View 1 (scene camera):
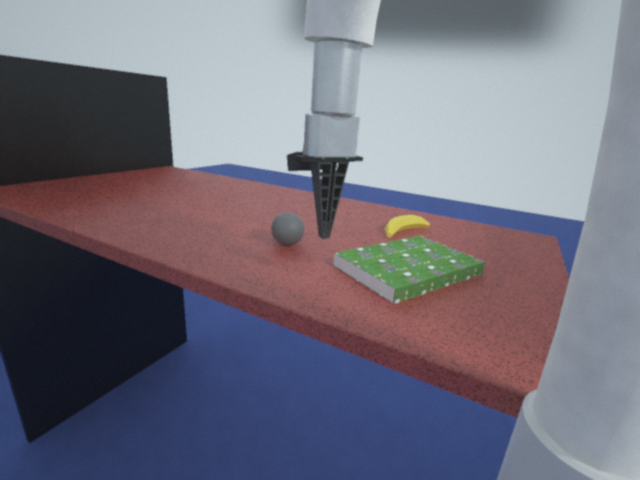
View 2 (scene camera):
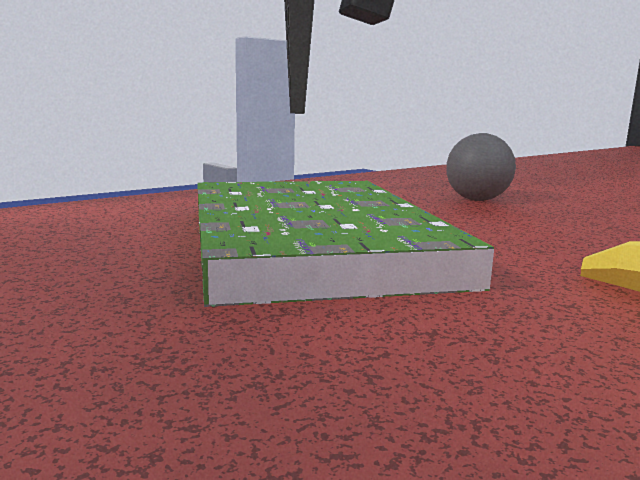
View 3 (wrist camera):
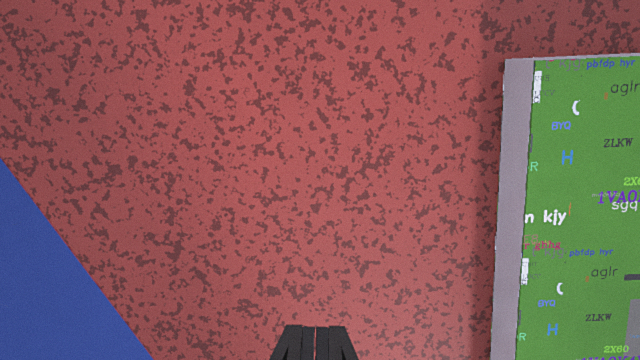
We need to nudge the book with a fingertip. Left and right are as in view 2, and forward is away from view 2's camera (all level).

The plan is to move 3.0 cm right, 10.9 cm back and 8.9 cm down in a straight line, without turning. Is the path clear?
No
